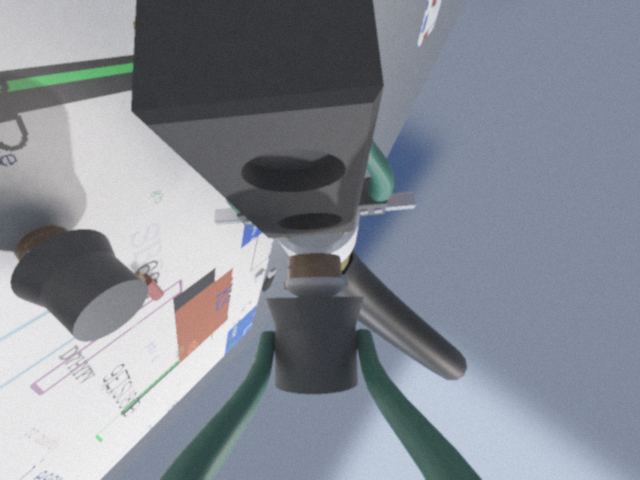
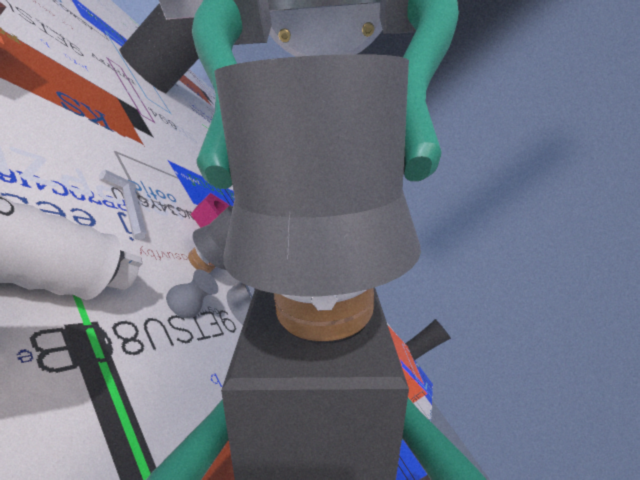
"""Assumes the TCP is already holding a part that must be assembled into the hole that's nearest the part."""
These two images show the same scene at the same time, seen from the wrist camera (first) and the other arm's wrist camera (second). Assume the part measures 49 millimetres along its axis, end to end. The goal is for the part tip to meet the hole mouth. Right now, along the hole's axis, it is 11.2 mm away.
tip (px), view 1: (314, 256)
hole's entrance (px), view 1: (310, 222)
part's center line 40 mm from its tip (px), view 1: (316, 358)
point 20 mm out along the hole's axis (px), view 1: (314, 275)
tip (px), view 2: (324, 310)
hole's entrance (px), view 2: (324, 314)
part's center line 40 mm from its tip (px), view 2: (314, 125)
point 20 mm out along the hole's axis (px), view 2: (324, 249)
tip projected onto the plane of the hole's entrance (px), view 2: (324, 349)
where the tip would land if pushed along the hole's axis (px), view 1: (312, 230)
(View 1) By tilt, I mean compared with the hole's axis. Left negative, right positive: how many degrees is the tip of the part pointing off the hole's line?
3°
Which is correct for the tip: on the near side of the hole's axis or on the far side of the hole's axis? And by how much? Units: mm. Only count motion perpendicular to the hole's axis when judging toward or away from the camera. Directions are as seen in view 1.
far side, 14 mm
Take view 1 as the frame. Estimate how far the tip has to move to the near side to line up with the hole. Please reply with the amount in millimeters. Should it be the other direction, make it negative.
14
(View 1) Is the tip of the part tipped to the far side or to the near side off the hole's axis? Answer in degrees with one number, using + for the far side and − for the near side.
-1
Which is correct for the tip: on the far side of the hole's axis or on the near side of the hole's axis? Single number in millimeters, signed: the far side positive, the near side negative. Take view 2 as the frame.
-14
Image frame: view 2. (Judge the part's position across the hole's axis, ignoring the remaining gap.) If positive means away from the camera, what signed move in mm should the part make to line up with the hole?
+14 mm
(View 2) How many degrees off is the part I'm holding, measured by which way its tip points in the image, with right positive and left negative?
3°
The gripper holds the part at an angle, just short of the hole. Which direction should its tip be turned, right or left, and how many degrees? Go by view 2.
Left, 3 degrees
